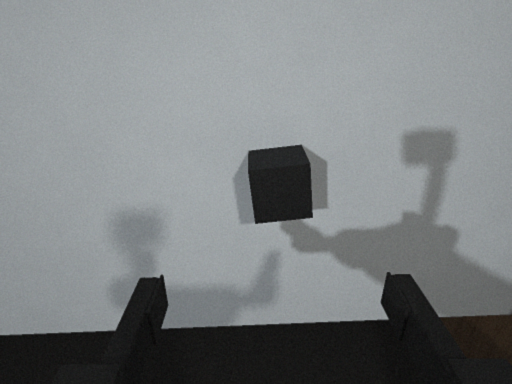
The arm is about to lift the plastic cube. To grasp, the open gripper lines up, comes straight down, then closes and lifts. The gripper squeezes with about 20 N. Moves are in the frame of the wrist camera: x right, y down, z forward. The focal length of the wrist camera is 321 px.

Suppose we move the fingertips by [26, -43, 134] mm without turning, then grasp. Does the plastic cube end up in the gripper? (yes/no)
yes

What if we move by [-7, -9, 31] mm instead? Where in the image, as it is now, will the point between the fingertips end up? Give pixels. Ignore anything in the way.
[259, 256]

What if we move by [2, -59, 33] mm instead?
[274, 169]
